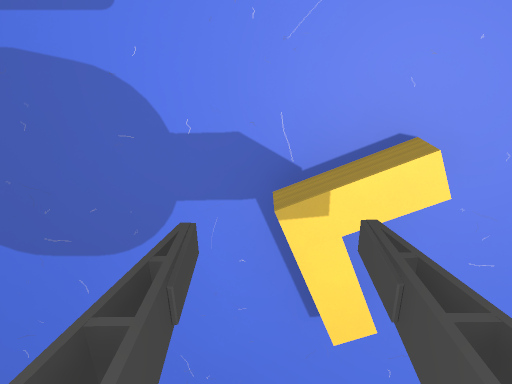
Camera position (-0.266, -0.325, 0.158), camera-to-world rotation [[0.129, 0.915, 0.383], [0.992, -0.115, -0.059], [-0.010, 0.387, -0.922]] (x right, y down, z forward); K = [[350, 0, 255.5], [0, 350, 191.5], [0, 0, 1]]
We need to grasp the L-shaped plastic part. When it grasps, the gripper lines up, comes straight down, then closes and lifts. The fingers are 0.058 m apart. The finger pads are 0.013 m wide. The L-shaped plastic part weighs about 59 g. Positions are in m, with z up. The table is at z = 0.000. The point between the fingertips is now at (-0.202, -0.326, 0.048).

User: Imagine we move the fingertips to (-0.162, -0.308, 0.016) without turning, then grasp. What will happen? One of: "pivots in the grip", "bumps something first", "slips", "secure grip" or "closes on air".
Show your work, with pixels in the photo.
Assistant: Open fingertips: (262, 271) and (382, 270)
Their height above the table: 0.016 m
Way in: clear.
The fingers overlap it by 0.006 m from their tips.
Width at the pads: 0.028 m
Once gripped, the pads press on it about 5° from head-on.
Weight: about 59 g
Center of mass: (344, 237), 0.018 m horizontally from the middle of where it's gripped
The pads can hold that.
Answer: secure grip

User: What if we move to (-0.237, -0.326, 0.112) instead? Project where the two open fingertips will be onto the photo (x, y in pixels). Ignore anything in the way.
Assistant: (86, 251) and (465, 245)

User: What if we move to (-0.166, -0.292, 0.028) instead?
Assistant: (295, 275) and (426, 273)

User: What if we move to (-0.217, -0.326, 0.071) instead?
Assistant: (174, 233) and (379, 229)
